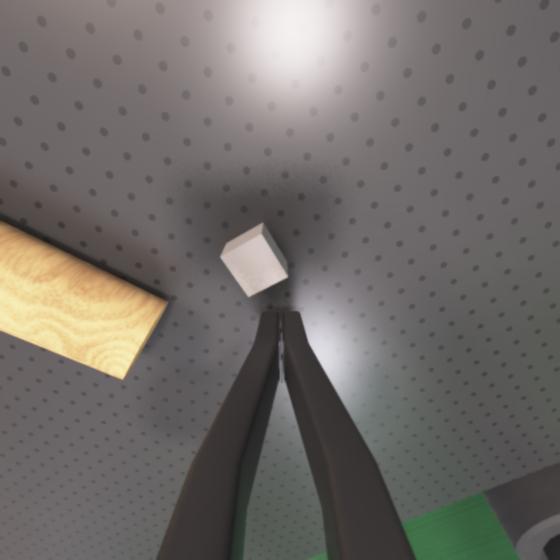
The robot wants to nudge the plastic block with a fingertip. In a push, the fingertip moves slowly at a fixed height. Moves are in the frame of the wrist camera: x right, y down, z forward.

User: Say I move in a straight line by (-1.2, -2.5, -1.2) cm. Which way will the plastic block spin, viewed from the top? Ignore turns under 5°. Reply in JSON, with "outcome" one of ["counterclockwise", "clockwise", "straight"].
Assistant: {"outcome": "clockwise"}
